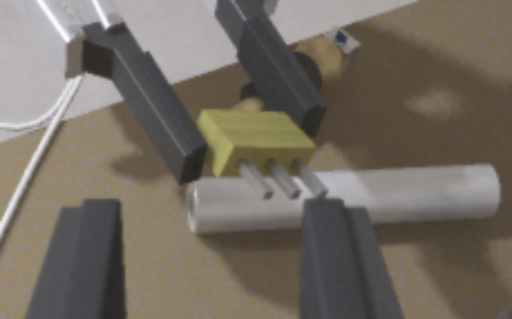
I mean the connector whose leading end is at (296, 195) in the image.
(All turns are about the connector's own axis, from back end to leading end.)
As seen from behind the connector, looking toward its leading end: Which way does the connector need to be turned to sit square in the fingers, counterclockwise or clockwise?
clockwise
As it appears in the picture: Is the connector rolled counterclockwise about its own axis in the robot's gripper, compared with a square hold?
no
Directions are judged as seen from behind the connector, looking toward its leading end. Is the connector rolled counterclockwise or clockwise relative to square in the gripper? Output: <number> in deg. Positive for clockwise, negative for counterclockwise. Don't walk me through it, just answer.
-24
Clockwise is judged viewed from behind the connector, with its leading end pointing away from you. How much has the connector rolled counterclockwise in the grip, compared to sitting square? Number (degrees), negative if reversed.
24
